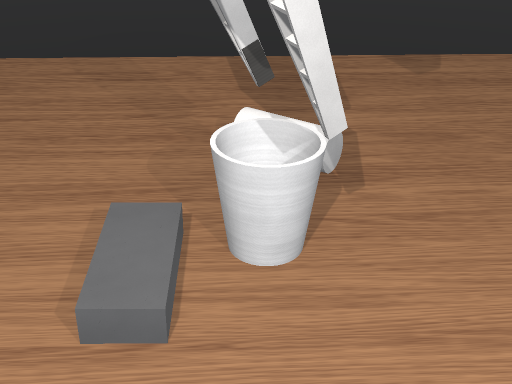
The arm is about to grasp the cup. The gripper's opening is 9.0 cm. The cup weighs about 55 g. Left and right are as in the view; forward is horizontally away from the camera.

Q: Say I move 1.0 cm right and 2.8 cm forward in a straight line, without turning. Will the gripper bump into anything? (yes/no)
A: no
